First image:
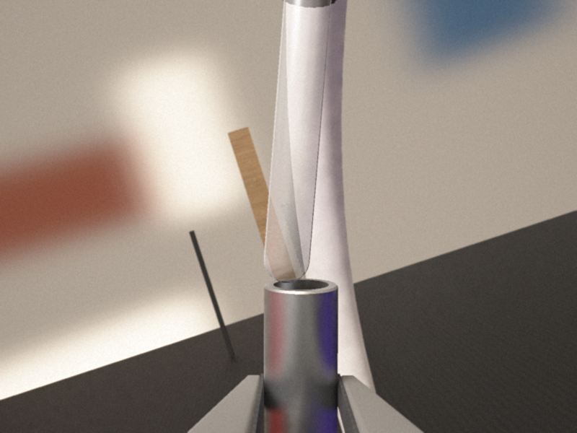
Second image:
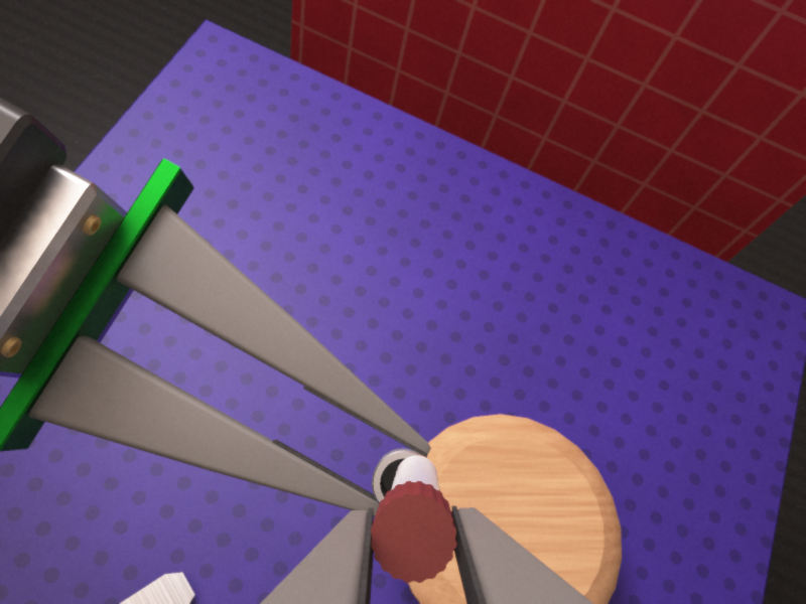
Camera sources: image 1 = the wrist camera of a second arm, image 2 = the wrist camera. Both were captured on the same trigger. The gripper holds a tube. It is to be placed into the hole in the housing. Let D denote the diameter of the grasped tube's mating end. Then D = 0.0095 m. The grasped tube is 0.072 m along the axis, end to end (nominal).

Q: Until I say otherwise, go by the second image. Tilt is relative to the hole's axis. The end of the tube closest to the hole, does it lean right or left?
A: It leans right.
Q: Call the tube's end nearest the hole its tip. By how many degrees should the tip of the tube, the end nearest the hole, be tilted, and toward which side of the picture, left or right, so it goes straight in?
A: 2° to the left
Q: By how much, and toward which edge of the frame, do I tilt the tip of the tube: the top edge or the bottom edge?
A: 4° toward the bottom edge
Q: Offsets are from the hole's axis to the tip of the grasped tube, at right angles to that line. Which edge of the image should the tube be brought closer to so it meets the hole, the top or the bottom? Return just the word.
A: bottom
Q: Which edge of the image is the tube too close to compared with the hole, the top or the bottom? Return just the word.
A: top
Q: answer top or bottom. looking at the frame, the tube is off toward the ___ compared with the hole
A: top
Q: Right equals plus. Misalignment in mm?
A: 3.0 mm
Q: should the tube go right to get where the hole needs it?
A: no
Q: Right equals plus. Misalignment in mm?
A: 3.0 mm
